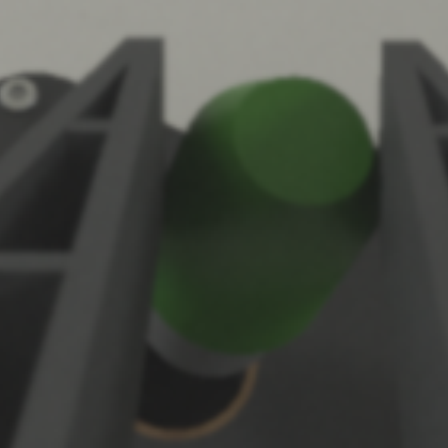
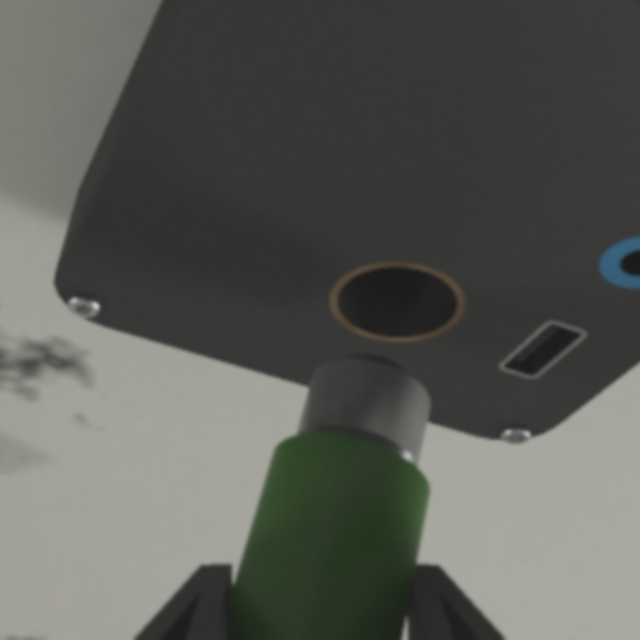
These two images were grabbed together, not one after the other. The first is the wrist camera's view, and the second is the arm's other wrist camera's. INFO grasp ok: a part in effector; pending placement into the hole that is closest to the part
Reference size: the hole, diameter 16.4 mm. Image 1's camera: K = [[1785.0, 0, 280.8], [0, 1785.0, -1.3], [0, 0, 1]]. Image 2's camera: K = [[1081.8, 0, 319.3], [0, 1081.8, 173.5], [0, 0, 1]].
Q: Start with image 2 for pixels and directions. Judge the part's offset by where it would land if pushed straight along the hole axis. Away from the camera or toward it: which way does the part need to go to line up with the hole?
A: toward

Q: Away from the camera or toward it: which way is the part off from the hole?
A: away

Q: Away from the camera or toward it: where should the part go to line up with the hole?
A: Toward it

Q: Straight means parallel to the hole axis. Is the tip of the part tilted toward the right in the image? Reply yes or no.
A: yes

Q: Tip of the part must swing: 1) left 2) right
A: 1

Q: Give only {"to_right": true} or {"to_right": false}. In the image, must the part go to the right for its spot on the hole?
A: {"to_right": true}

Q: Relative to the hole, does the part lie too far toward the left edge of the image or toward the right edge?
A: It lies too far toward the left edge.

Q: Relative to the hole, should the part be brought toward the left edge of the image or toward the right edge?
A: It should be brought toward the right edge.
